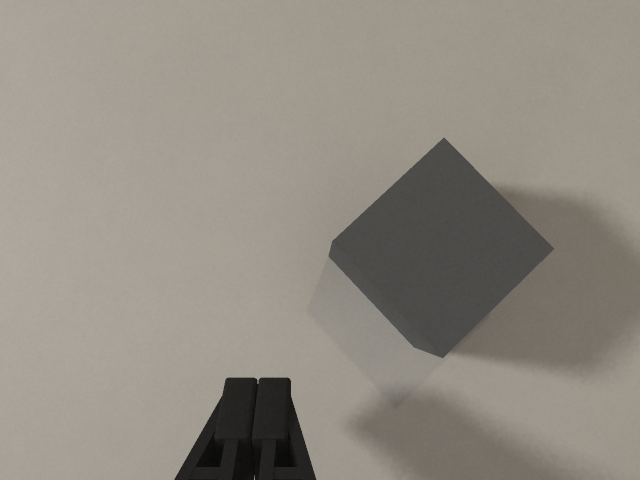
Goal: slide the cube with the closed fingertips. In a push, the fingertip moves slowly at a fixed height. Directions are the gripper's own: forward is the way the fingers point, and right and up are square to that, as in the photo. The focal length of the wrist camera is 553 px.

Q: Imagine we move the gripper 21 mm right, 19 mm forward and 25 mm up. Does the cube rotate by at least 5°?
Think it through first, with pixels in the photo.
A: The push goes from [259, 399] to [362, 243].
In the photo, it goes mostly up.
The center of mass is at [427, 253]. Projected to the push's height, it's at [433, 250].
The push's line passes left of the center of mass.
Pushing up, left of the center of mass, turns it clockwise.
Answer: Yes.
